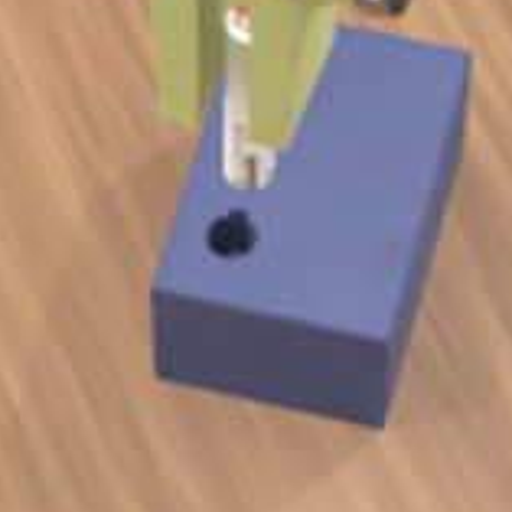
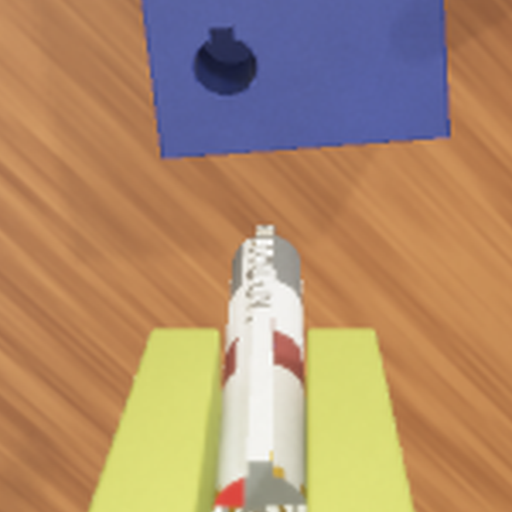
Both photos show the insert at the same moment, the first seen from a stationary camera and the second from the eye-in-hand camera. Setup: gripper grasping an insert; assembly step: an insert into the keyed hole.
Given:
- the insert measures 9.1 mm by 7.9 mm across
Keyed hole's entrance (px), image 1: [231, 236]
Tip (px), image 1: [249, 169]
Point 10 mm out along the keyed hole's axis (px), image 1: [231, 204]
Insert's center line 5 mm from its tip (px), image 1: [249, 152]
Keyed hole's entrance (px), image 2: [225, 67]
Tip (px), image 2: [266, 265]
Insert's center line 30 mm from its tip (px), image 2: [262, 433]
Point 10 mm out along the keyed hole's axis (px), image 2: [220, 93]
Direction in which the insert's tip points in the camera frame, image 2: [-0.02, -0.30, 0.95]
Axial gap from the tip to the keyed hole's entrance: 37.9 mm
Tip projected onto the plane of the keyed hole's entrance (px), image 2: [274, 131]
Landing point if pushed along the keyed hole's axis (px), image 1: [249, 293]

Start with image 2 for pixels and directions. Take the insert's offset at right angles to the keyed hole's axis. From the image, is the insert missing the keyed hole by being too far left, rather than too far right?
No

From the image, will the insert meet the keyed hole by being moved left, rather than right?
Yes

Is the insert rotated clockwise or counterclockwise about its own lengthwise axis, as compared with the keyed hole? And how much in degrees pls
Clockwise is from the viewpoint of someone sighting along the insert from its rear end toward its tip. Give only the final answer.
Clockwise, 5 degrees

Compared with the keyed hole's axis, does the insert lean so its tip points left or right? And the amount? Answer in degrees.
Left, 1 degree

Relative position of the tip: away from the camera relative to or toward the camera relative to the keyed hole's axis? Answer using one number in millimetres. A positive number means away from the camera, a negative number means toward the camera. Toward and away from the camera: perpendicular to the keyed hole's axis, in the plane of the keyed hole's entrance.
9.2

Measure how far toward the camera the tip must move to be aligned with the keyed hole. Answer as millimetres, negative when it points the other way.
9.2

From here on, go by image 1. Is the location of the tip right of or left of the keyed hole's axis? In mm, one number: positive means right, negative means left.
3.1

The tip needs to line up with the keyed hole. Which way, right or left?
Left
